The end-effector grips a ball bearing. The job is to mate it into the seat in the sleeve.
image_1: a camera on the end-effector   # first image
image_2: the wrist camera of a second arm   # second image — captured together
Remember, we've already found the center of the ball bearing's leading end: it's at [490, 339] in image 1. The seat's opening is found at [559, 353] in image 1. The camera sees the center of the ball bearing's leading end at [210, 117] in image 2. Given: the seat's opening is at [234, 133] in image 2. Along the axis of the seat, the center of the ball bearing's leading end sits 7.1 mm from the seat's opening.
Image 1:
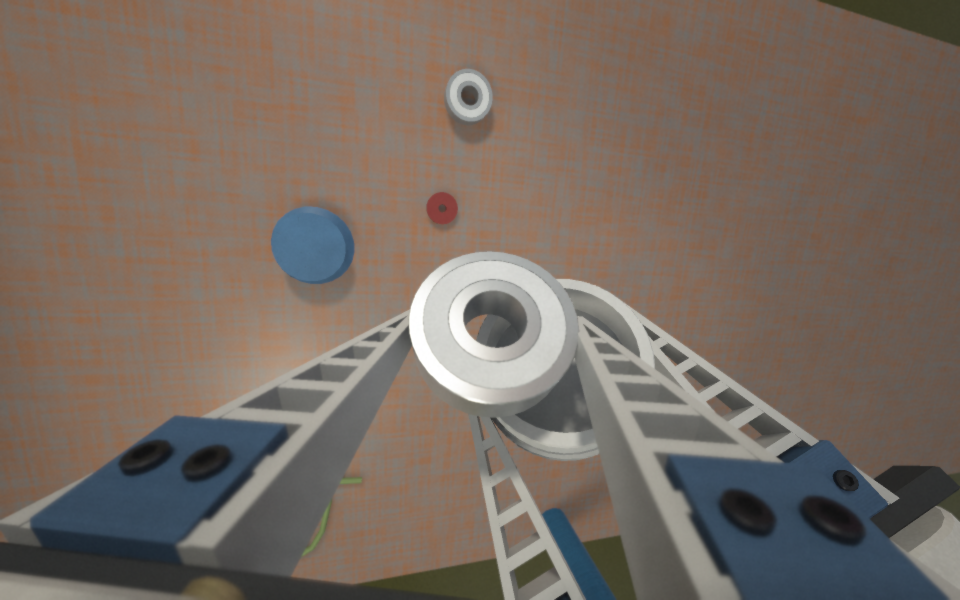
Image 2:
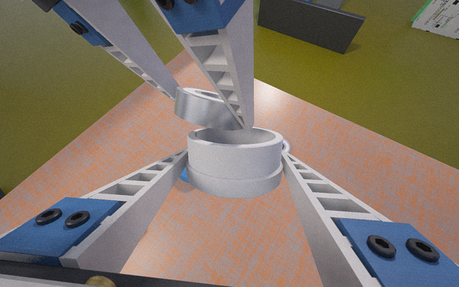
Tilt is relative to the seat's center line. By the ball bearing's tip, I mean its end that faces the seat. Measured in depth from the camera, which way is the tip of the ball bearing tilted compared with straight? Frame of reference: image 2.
Away from the camera

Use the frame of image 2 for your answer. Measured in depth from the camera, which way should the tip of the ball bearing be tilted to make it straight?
Toward the camera

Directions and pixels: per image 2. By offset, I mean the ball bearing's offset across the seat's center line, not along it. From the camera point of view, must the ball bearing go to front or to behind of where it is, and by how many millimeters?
To front, 14 mm

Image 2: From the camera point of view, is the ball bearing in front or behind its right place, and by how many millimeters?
Behind, 14 mm

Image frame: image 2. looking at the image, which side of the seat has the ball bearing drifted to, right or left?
left

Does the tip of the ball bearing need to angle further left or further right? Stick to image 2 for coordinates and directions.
Further right

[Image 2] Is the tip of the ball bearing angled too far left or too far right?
Too far left
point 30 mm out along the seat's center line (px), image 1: [564, 306]
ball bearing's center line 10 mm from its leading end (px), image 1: [493, 324]
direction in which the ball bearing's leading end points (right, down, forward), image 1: [-0.07, 0.51, 0.85]
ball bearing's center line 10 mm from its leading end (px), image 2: [213, 101]
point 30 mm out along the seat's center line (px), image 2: [236, 76]
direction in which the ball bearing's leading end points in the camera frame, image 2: [-0.24, 0.90, 0.35]
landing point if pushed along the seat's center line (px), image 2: [210, 128]
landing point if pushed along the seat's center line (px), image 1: [493, 348]
